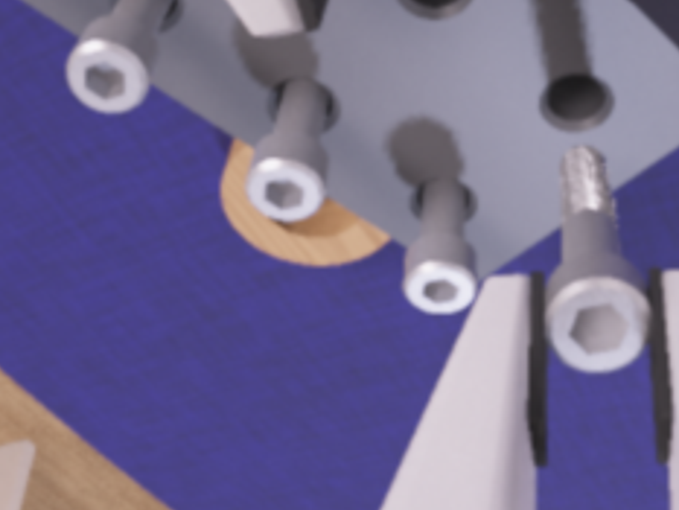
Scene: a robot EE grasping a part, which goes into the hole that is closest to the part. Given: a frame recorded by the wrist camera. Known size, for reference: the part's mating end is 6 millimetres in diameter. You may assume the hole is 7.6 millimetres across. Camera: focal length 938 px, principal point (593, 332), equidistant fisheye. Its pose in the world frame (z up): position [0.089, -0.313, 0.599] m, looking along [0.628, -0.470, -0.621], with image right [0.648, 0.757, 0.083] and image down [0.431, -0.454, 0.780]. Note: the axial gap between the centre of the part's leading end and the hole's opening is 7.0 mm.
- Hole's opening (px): (576, 103)
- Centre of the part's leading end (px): (583, 166)
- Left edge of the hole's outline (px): (546, 106)
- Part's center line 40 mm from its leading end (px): (598, 328)
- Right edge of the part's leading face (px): (606, 163)
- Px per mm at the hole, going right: 8.0
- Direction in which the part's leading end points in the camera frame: [-0.04, -0.50, 0.86]
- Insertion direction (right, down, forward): [-0.08, -0.78, 0.62]
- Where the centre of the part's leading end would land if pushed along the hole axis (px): (579, 130)
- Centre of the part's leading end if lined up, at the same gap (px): (580, 138)
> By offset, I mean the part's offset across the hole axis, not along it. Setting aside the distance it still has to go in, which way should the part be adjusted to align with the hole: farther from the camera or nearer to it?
Nearer
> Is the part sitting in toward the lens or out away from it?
out
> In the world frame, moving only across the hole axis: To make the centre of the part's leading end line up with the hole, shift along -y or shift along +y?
+y
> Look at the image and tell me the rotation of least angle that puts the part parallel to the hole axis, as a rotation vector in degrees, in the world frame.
[12, 17, 0]
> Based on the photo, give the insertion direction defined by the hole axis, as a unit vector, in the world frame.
[0.00, 0.00, -1.00]
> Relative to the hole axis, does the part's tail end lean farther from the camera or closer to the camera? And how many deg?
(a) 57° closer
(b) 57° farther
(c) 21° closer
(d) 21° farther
c
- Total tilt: 21°
